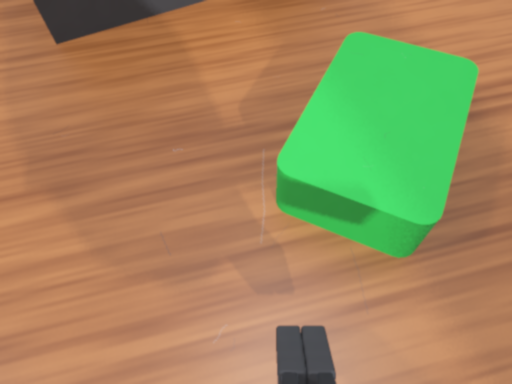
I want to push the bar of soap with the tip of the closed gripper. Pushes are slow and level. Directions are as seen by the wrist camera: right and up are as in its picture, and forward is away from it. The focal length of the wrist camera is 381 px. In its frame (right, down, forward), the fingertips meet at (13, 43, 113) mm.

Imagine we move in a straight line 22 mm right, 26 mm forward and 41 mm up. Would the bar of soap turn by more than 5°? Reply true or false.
false
